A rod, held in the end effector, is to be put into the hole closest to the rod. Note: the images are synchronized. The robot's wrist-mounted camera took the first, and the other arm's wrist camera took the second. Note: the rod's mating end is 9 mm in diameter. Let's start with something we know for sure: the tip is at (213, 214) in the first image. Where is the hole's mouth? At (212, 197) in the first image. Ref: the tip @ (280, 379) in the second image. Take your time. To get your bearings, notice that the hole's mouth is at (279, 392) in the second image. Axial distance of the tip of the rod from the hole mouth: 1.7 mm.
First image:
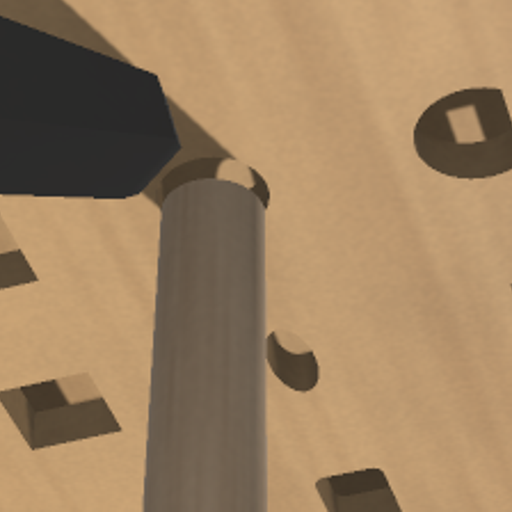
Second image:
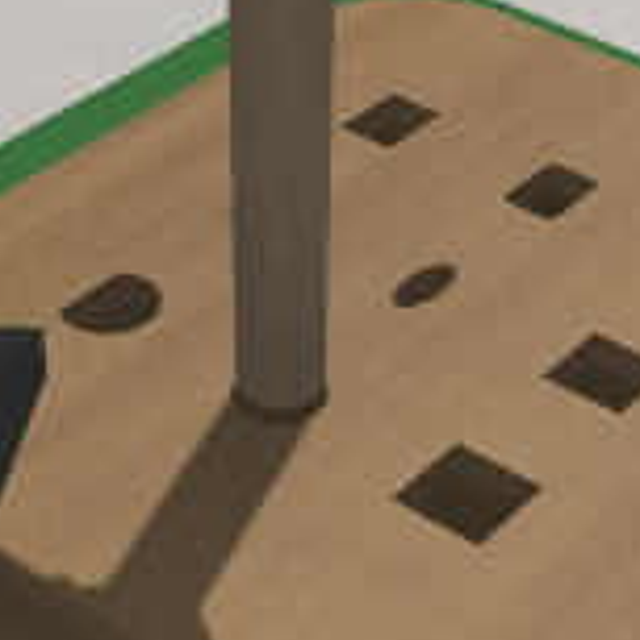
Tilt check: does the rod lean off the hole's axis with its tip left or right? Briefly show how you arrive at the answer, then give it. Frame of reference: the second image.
Tip at (280, 379)
30 mm back along its center line: (281, 122)
If it were straight, that would be at (268, 117)
The difference has a component of 12.1 px right
At about 11.31 px/mm, that's 12.1 / 11.31 = 1.1 mm
Its rear end leans asin(1.1 / 30) = 2° that way, so its tip points left
Answer: Left

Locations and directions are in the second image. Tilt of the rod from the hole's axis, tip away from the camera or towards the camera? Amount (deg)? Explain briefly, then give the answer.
If it were straight, the rod would be seen about 51° from end-on
It's seen about 50° from end-on
Its rear end leans 51 - 50 = 1° towards the camera, so its tip points away from the camera
Answer: Away, 1 deg

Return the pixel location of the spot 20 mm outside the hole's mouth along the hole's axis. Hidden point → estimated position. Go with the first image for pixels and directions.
(216, 404)

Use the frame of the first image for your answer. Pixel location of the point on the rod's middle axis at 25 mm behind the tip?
(205, 493)

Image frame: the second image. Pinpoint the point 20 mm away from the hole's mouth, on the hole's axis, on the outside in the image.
(272, 227)

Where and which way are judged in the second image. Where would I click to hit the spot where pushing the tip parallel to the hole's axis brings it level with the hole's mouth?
(281, 392)

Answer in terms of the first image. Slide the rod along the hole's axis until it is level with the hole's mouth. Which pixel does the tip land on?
(212, 198)
